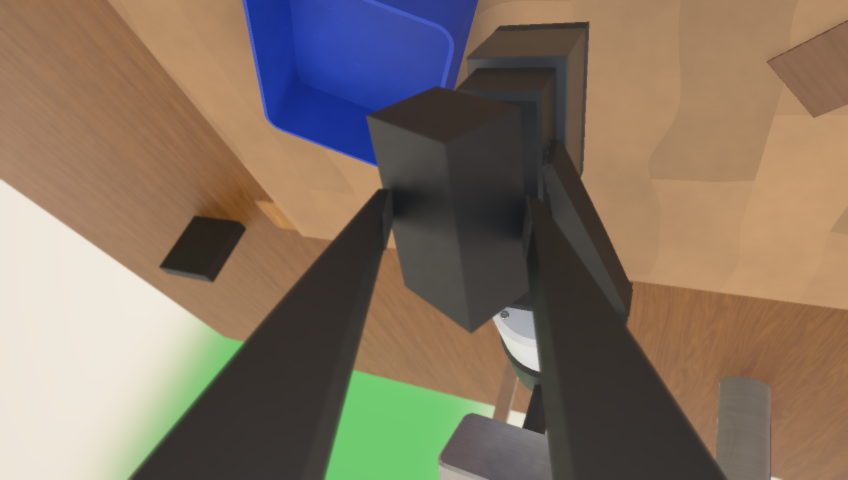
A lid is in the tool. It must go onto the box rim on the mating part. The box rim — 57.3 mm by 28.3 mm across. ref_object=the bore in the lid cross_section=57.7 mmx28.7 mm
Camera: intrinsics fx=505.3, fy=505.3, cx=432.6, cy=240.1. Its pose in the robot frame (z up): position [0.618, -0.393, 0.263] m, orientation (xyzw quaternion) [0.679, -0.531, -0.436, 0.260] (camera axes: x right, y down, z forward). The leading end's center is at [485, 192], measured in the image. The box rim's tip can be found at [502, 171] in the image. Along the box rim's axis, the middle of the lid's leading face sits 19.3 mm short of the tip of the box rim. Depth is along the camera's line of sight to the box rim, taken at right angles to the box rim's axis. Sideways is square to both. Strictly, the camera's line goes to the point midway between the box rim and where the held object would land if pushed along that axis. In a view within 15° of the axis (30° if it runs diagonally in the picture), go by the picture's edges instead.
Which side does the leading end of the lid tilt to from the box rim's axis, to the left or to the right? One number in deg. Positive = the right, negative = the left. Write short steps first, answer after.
Leading end at [485, 192]
20 mm back along its center line: [436, 219]
If it were straight, that would be at [463, 227]
The difference has a component of 27.0 px to the left
At about 3.43 px/mm, that's 27.0 / 3.43 = 7.9 mm
Its back end leans asin(7.9 / 20) = 23° that way, so its leading end points to the right
Answer: 23

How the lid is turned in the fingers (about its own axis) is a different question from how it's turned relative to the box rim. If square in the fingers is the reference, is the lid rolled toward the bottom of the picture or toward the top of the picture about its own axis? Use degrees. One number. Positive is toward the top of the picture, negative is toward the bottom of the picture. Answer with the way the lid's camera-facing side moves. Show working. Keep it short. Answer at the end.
Across its leading end, its midline runs from [475, 95] to [492, 269]
Square in the fingers, that would run from [495, 103] to [477, 259]
So it's rolled about 14° toward the top of the picture
Answer: 14

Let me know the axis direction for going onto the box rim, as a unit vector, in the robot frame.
[-0.33, -0.11, -0.94]

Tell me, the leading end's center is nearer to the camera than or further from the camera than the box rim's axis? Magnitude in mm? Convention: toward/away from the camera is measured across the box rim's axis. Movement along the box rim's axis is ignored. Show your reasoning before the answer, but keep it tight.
Leading end at [485, 192], box rim at [502, 171]
Gap along the axis ≈ 19.3 mm
Pushed straight on, it lands at [502, 163]
Its miss has a component of 6.5 px nearer to the camera
Scale that way ≈ 2.5 px/mm
Offset = 6.5 / 2.5 = 2.6 mm
Answer: 2.6 mm nearer

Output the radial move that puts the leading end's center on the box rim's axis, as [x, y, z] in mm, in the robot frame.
[-2.6, -0.6, 1.0]

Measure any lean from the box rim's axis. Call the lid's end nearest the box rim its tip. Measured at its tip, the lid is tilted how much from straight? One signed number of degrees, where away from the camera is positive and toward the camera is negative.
-15°

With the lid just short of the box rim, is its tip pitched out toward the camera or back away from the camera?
Out toward the camera

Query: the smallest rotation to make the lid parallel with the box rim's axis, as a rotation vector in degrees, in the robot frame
[24, 9, -10]

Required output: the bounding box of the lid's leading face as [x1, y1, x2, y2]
[437, 85, 529, 290]

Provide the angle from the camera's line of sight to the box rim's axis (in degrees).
33

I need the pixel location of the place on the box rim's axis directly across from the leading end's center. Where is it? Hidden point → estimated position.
[484, 199]
